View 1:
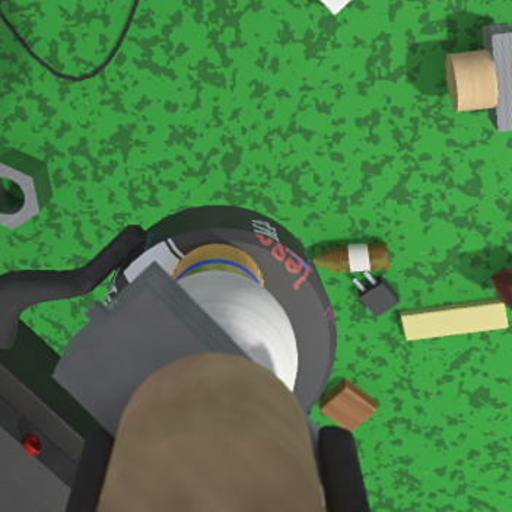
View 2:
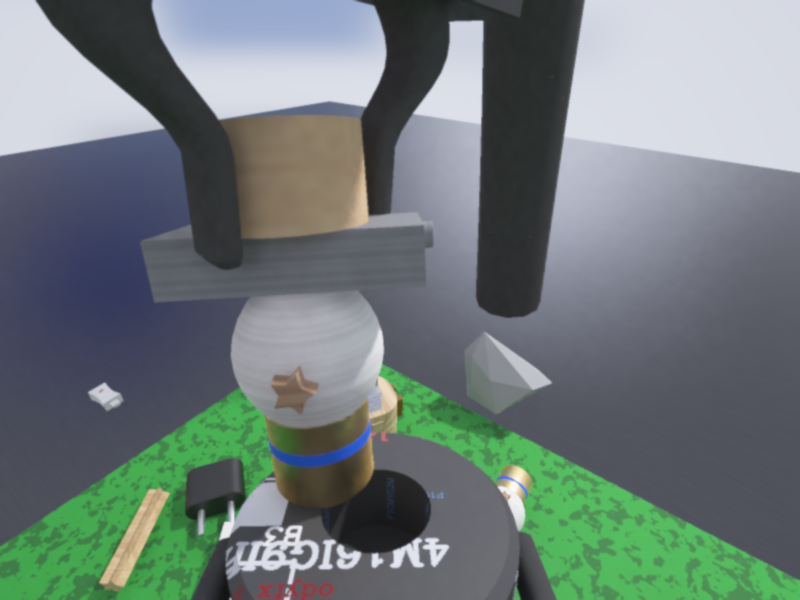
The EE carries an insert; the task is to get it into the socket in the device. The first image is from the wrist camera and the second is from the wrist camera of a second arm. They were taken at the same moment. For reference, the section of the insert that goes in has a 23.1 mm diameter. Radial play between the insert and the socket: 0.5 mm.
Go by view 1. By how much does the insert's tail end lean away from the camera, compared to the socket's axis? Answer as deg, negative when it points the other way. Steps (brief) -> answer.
Tip at [216, 287]
50 mm back along its center line: [214, 408]
If it were straight, that would be at [224, 421]
The difference has a component of 13.3 px nearer to the camera
At about 5.51 px/mm, that's 13.3 / 5.51 = 2.4 mm
Its tail end leans asin(2.4 / 50) = 3° that way, so its tip points further from the camera
So: -3

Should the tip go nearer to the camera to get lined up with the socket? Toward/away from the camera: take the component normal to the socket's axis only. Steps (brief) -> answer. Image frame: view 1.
View 1: tip at [216, 287], socket at [222, 346]
View 2: tip at [326, 473], socket at [376, 506]
Let g be the gap along the axis, d the offset away from view 1's camera, and s the offset to the right in view 1
s ≈ -0.4 mm
In view 1 it looks -13.3 mm out along the axis: 0.5 g + 0.87 d = -13.3
In view 2 it looks 7.6 mm out along the axis: 0.73 g - 0.46 d + 0.51 s = 7.6
Solving: g = 0.8 mm, d = -15.7 mm
So: no

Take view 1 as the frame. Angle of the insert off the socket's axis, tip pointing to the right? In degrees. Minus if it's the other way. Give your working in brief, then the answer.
Tip at [216, 287]
50 mm back along its center line: [214, 408]
If it were straight, that would be at [224, 421]
The difference has a component of 9.6 px to the left
At about 5.95 px/mm, that's 9.6 / 5.95 = 1.6 mm
Its tail end leans asin(1.6 / 50) = 2° that way, so its tip points to the right
So: 2

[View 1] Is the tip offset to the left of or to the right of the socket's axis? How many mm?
left, 0.4 mm
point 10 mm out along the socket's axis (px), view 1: [223, 369]
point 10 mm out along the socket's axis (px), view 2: [375, 468]
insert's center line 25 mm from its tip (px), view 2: [314, 380]
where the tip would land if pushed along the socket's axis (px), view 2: [326, 476]
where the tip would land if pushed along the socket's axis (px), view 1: [216, 286]
